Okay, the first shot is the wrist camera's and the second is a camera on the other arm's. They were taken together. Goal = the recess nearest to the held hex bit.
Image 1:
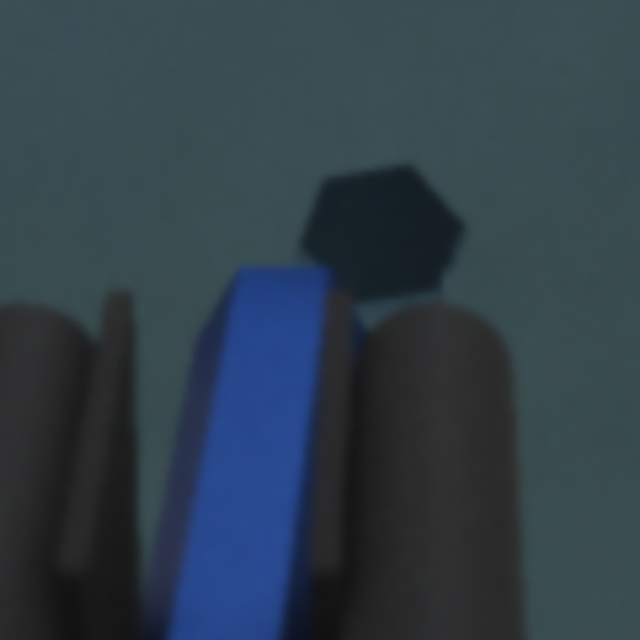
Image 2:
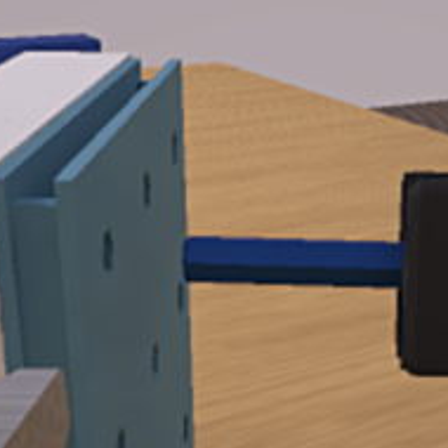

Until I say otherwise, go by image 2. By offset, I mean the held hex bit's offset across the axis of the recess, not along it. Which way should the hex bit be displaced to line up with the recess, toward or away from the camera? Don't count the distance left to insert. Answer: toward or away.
away
